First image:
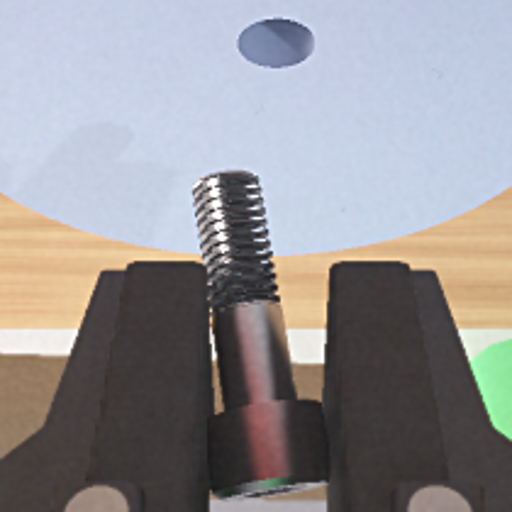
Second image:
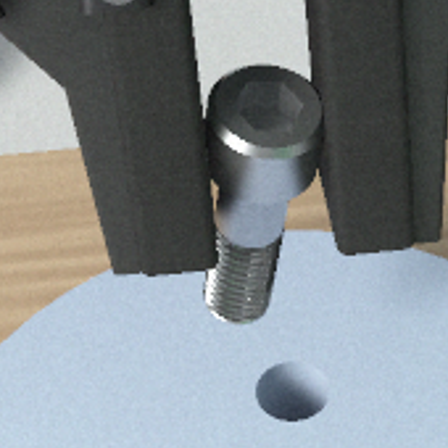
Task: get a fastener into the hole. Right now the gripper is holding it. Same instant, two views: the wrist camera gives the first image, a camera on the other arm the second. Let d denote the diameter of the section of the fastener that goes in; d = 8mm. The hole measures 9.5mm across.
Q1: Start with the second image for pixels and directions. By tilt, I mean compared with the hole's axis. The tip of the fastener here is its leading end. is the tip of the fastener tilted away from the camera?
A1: yes
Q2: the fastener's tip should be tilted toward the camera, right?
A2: yes
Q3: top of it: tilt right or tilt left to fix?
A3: left
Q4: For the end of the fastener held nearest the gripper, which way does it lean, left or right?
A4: right
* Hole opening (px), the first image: (276, 44)
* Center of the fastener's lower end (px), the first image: (225, 183)
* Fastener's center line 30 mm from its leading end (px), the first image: (268, 452)
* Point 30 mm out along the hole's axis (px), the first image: (278, 271)
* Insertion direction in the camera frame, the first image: [0.00, -0.90, 0.43]
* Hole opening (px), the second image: (292, 391)
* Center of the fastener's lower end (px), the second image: (236, 298)
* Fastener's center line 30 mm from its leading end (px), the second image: (264, 131)
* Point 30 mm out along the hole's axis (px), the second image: (281, 229)
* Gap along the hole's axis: 19 mm
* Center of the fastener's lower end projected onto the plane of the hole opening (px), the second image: (247, 397)
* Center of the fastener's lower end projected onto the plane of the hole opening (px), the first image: (228, 45)
